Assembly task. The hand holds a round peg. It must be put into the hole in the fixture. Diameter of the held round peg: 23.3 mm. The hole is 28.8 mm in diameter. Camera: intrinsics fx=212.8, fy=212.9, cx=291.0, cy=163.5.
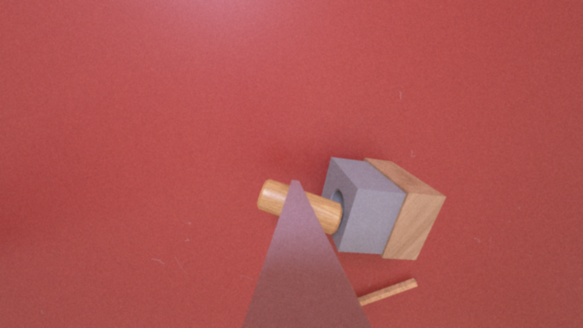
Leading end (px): [337, 219]
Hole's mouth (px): [335, 208]
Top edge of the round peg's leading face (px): [341, 206]
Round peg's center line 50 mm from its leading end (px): [272, 196]
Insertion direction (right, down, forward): [0.98, 0.12, 0.16]
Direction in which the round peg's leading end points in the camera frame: [0.95, 0.32, -0.05]
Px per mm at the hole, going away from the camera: 0.5
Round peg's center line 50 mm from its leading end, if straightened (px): [268, 213]
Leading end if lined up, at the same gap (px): [332, 208]
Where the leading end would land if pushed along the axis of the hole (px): [341, 219]
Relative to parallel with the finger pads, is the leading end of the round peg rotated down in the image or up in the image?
Down
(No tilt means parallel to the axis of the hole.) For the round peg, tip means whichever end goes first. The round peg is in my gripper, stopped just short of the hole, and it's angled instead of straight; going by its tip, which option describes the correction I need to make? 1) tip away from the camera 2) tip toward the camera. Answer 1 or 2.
1
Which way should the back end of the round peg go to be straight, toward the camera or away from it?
Toward the camera, by 9°.
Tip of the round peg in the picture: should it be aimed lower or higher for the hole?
higher
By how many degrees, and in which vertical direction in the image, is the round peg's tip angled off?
14° down
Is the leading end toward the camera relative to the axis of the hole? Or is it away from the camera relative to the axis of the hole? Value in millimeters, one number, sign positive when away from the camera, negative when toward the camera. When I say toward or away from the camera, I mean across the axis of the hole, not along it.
-11.1
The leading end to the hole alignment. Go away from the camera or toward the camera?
Away
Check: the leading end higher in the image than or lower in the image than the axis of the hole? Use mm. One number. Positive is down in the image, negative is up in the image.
+7.7
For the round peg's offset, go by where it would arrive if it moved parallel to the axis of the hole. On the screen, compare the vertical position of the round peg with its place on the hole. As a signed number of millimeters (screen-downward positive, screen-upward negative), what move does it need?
-7.7 mm
